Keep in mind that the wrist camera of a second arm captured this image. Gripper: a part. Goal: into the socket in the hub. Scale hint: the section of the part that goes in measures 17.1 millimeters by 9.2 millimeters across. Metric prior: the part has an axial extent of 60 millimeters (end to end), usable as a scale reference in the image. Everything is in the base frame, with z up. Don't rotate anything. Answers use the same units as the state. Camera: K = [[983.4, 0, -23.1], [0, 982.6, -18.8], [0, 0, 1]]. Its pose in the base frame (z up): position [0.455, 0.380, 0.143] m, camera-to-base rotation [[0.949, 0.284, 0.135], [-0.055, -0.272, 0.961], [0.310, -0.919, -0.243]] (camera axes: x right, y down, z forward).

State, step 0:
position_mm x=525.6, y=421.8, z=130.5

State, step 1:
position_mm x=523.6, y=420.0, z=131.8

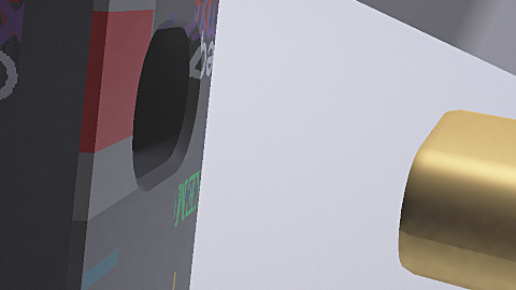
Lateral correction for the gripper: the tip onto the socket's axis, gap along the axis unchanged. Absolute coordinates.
x=521.2, y=418.2, z=135.7

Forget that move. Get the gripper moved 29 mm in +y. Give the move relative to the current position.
x=0.0, y=29.0, z=0.0
